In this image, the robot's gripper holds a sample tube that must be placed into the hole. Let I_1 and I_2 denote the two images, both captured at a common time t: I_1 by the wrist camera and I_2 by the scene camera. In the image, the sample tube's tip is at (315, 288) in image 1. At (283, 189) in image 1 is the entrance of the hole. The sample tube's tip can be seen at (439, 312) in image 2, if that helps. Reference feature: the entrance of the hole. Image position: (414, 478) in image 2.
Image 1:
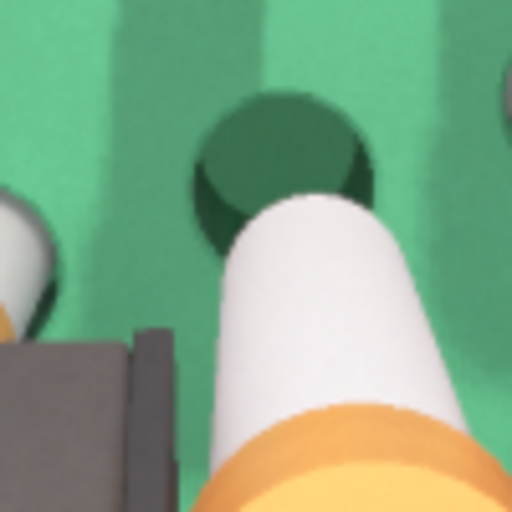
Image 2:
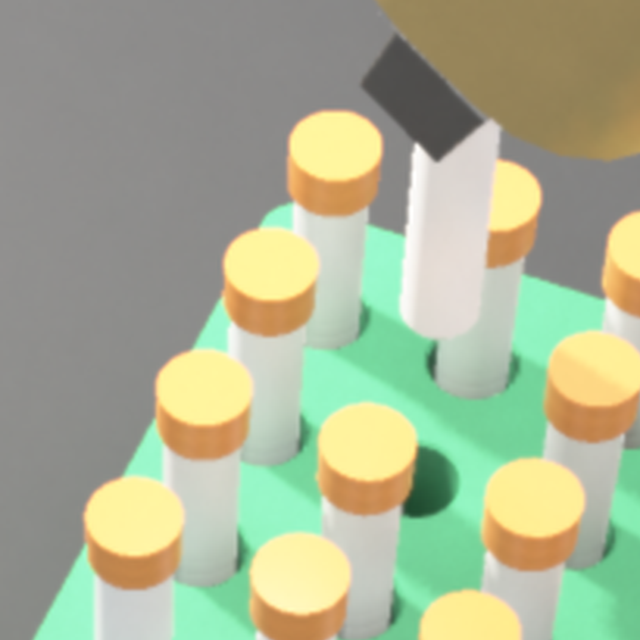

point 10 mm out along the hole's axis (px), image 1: (285, 207)
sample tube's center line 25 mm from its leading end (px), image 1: (327, 368)
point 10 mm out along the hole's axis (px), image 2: (418, 442)
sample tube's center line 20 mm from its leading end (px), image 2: (448, 229)
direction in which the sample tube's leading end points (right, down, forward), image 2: [0.03, 0.48, 0.87]
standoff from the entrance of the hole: 43 mm
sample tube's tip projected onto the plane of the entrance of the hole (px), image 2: (421, 475)
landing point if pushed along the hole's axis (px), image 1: (299, 195)

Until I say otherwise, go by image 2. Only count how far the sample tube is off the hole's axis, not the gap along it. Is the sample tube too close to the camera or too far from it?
Too far

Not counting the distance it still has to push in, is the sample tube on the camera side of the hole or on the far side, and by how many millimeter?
On the far side, 1 mm.

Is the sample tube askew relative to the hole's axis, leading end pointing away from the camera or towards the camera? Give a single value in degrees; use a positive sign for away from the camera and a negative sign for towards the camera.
0

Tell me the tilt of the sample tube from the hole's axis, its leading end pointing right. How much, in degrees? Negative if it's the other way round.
0
